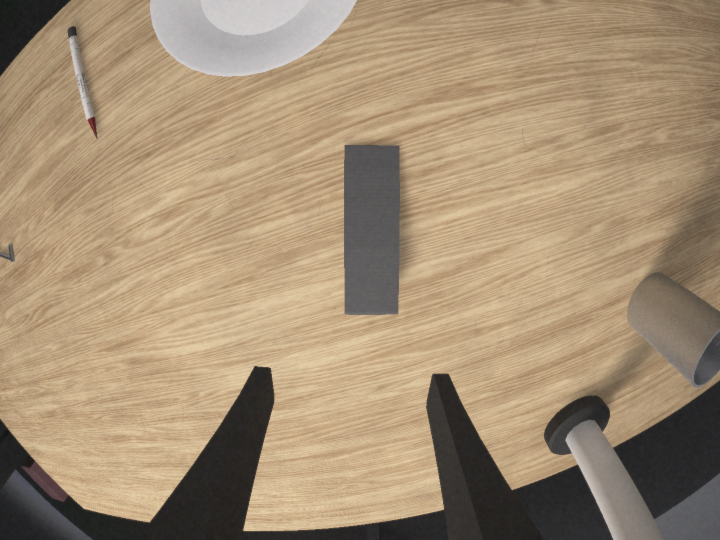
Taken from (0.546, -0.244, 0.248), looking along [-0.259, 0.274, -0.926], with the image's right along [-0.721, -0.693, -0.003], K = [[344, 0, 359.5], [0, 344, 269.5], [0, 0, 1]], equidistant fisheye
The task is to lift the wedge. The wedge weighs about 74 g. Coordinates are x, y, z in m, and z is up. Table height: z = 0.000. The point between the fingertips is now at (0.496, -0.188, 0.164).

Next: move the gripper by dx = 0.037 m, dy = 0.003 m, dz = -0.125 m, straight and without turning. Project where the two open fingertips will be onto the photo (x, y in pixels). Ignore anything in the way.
(271, 219) and (351, 221)

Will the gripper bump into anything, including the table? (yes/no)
no
